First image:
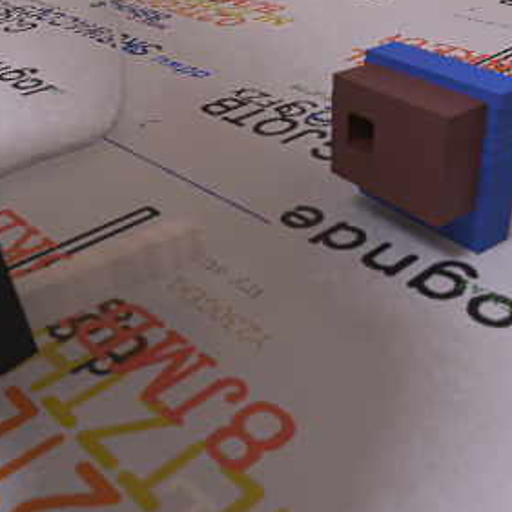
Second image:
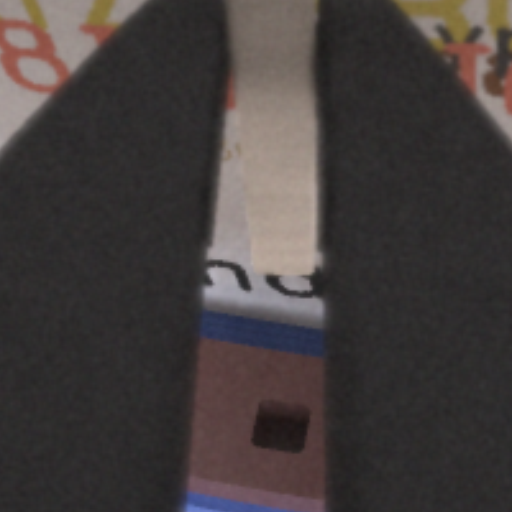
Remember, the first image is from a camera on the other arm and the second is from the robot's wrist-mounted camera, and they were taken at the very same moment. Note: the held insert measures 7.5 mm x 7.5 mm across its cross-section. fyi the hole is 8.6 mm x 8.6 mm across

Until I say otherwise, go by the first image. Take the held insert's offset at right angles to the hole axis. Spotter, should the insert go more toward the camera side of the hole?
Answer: Yes

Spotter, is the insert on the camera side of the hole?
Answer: No

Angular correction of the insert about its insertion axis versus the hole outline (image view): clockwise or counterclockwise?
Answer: clockwise

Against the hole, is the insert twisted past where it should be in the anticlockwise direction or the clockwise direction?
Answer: anticlockwise

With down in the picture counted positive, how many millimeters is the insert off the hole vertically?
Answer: 8.3 mm

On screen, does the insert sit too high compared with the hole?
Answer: No

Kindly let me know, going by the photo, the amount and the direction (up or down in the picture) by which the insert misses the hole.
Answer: Down, 8.3 mm
